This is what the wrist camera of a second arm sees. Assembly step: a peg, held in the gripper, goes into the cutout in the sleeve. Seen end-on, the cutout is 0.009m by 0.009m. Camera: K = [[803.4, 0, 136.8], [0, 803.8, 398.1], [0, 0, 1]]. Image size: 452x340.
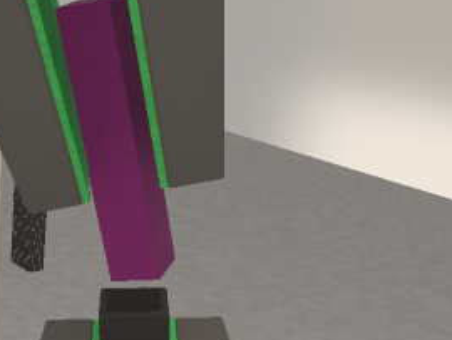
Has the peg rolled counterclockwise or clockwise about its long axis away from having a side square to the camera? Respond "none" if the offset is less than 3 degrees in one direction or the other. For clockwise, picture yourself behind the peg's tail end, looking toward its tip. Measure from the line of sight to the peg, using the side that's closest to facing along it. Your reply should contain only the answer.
Clockwise

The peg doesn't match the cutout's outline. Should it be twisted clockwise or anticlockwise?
anticlockwise

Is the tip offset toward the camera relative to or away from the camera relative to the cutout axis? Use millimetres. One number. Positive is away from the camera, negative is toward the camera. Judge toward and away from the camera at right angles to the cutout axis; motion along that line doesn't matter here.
0.8

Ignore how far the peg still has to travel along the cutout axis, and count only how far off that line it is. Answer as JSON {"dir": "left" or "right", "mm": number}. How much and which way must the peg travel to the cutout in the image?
{"dir": "left", "mm": 1.7}

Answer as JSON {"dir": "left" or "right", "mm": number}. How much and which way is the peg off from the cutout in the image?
{"dir": "right", "mm": 1.7}

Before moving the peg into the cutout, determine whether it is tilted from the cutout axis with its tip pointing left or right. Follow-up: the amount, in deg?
Right, 9.6 degrees

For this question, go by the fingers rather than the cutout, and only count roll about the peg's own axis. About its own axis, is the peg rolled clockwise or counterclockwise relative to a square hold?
Clockwise

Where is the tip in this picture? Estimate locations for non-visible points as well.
[143, 270]

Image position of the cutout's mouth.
[133, 300]

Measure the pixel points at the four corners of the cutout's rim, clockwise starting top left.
[107, 290], [159, 289], [161, 310], [106, 311]

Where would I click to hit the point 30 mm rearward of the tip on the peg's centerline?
[107, 78]

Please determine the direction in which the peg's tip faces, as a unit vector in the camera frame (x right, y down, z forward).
[0.18, 0.85, 0.50]

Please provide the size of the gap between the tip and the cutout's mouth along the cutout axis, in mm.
5.0 mm

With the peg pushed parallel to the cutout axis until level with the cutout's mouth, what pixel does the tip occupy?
[143, 298]
